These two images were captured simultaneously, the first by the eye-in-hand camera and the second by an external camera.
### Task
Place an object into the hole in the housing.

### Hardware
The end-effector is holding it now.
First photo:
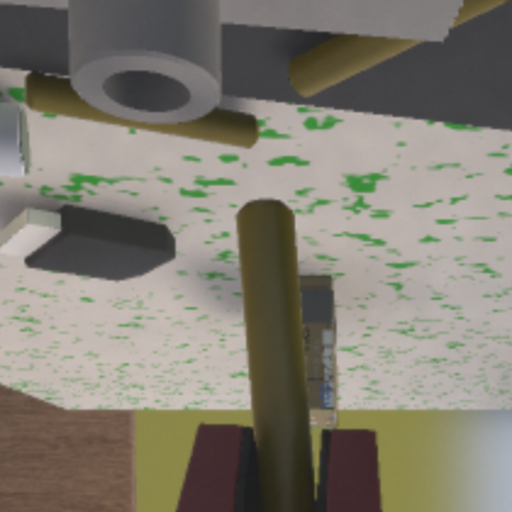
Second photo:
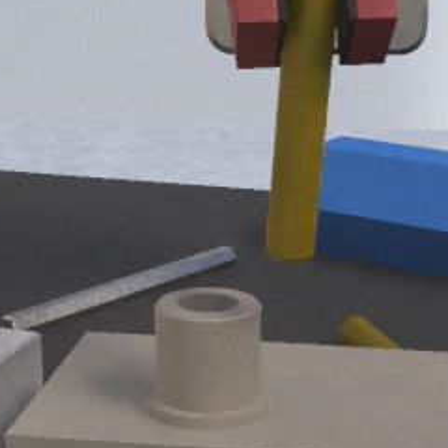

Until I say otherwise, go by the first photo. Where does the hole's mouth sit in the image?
(147, 92)

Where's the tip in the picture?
(264, 204)

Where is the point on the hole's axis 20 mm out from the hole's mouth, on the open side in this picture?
(150, 276)

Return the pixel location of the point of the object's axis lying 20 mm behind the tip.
(277, 373)

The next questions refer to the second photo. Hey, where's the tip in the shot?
(289, 258)

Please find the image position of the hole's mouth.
(208, 302)

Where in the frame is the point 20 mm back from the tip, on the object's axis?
(301, 122)

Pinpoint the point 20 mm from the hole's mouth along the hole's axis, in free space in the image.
(208, 172)

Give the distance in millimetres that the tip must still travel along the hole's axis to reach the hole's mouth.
9.4 mm

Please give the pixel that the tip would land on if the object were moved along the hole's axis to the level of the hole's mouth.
(287, 320)

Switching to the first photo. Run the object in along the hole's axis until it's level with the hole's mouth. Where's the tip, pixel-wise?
(263, 125)

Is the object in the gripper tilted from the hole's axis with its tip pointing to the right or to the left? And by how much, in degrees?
4.1° left

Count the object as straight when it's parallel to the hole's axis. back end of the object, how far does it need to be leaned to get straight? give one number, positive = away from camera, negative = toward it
-3.1°

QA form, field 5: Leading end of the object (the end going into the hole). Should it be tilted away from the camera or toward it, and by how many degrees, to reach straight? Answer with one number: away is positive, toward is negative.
3.1°

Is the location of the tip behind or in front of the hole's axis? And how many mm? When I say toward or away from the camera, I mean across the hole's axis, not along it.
6.1 mm behind

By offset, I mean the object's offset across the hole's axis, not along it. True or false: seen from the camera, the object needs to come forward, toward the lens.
True

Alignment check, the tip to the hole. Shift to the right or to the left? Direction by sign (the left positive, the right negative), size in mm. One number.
12.9

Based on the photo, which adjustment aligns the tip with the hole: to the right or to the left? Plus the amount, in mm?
12.9 mm left
